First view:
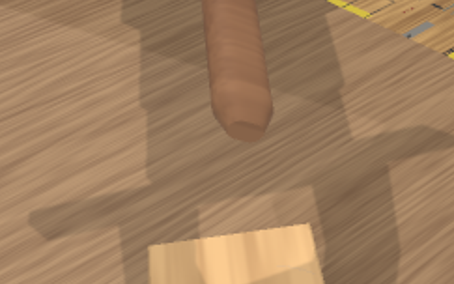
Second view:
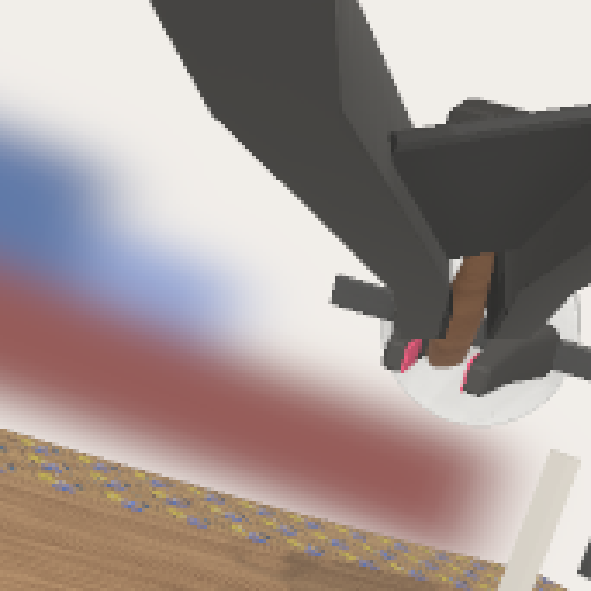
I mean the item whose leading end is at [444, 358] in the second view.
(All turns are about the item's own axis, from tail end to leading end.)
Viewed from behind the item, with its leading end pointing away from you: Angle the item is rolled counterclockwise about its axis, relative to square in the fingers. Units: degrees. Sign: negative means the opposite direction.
10
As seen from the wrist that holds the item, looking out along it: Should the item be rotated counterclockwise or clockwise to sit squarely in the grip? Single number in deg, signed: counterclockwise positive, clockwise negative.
-10
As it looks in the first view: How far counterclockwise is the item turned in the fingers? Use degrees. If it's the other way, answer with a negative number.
-10
